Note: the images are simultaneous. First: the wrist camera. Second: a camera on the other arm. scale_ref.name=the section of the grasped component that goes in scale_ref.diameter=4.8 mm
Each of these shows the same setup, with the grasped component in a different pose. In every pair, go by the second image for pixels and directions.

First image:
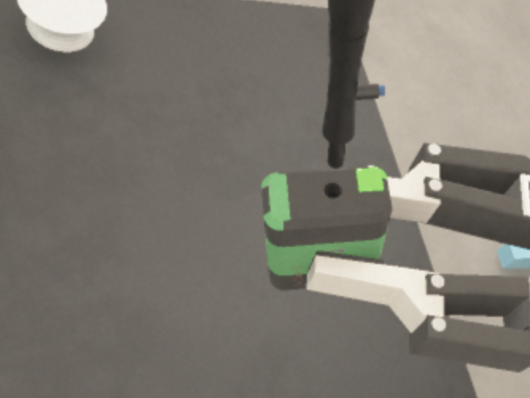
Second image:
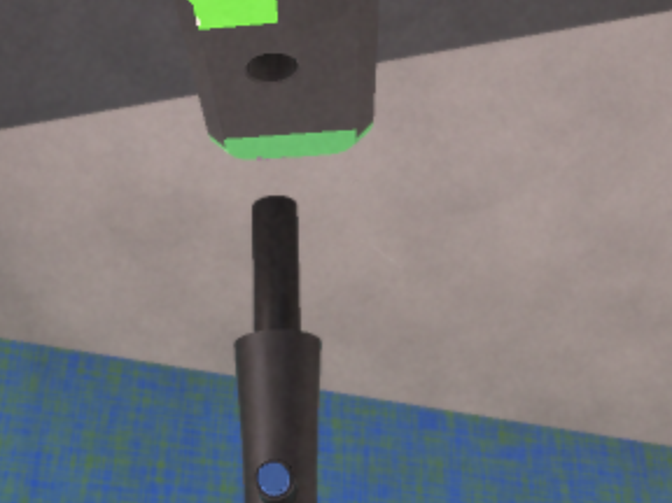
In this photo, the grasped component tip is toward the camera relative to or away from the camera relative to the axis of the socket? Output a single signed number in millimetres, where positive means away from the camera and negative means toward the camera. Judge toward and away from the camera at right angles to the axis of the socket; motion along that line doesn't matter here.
0.0

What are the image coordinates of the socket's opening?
(271, 69)

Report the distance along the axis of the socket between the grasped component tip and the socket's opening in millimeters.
15.9 mm

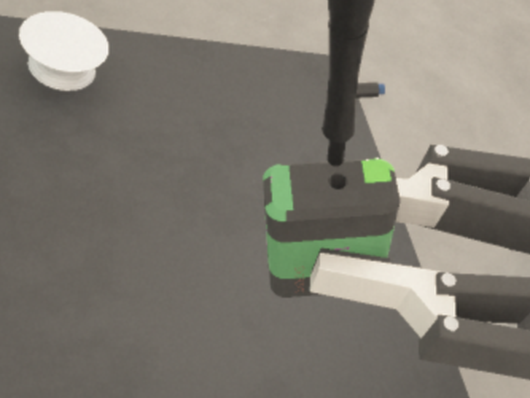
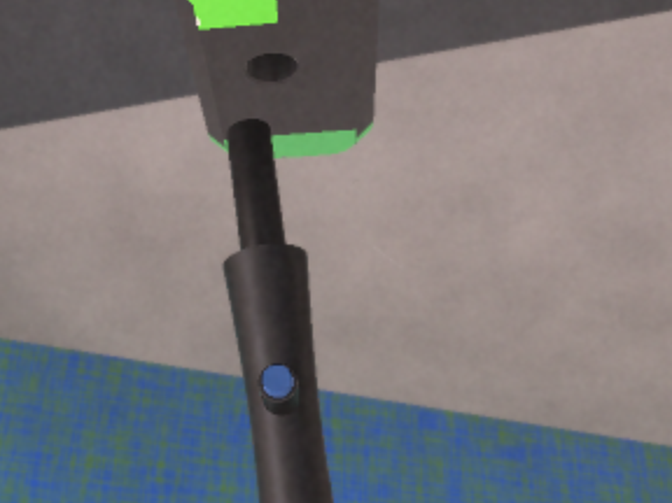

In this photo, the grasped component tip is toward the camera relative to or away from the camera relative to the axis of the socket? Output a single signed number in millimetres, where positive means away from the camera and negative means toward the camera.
0.9

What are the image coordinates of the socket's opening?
(271, 69)

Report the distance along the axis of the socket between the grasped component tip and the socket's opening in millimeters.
6.6 mm

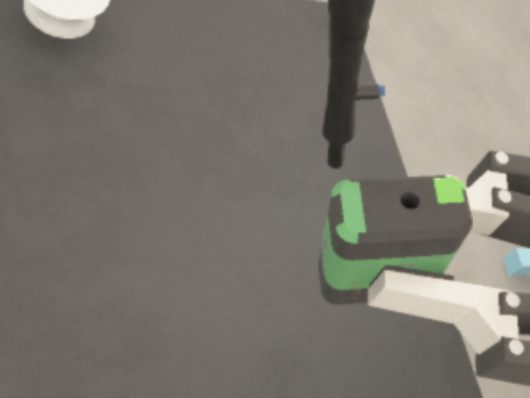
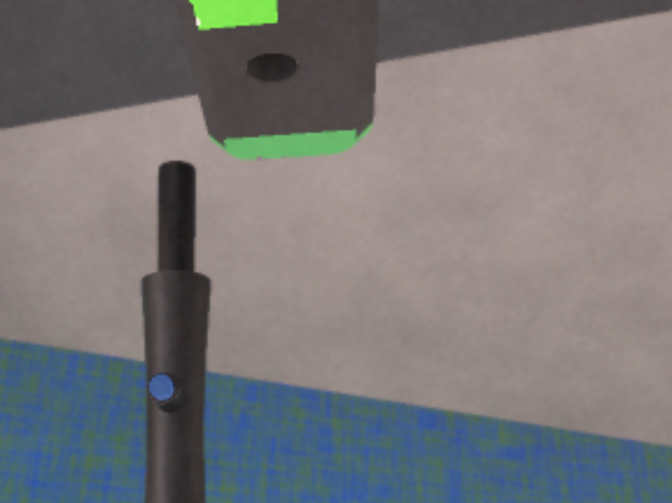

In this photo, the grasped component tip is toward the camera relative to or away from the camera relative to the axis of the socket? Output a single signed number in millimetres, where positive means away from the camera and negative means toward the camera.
21.2

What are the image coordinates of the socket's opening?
(271, 69)

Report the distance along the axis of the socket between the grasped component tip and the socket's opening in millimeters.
0.3 mm

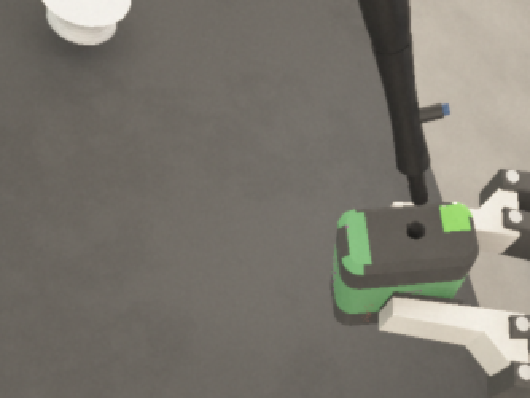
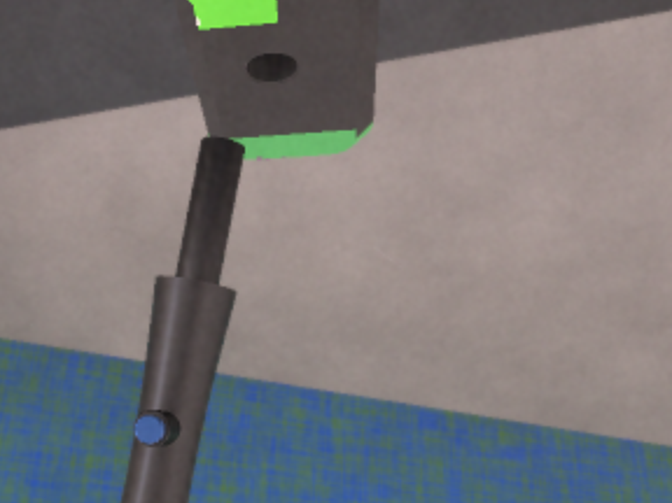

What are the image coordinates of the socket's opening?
(271, 69)

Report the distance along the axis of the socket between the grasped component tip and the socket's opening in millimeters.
8.6 mm

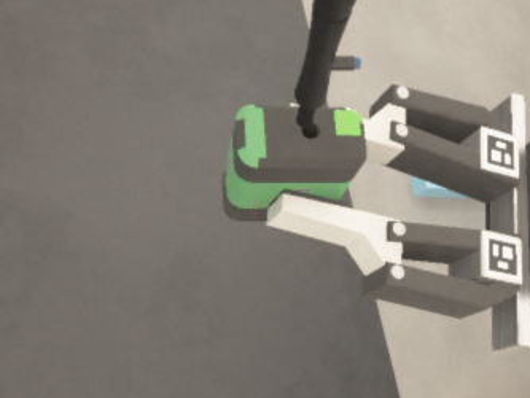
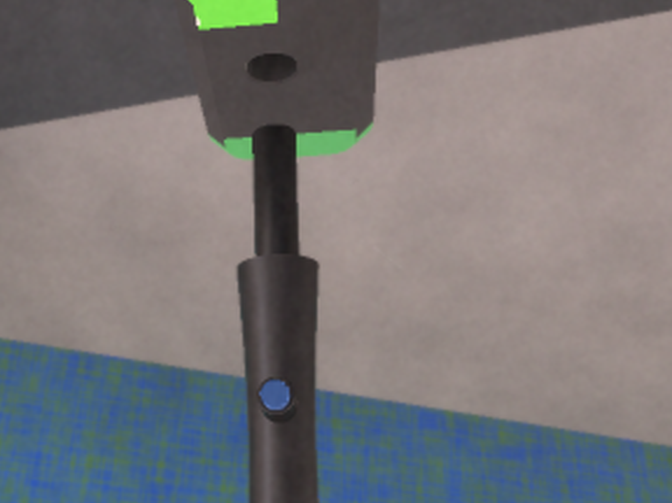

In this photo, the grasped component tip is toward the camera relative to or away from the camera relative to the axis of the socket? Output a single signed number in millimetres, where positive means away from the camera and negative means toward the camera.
3.0

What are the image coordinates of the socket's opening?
(271, 69)

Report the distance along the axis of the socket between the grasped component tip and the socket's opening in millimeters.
5.9 mm

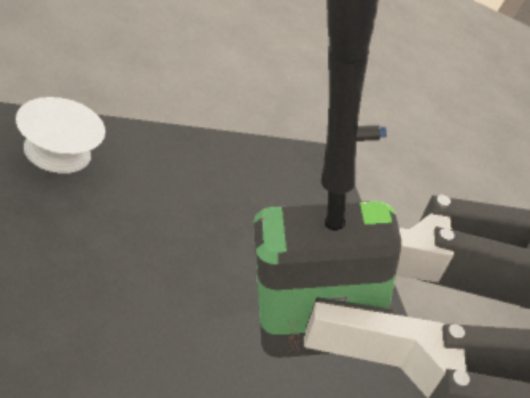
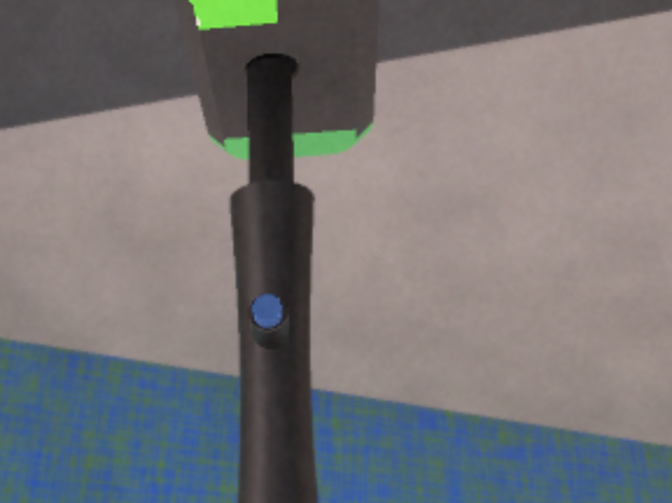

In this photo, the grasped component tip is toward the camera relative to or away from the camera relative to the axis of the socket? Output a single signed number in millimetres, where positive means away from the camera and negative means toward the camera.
-0.2

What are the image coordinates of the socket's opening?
(271, 69)

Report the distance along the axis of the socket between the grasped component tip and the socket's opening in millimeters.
0.2 mm
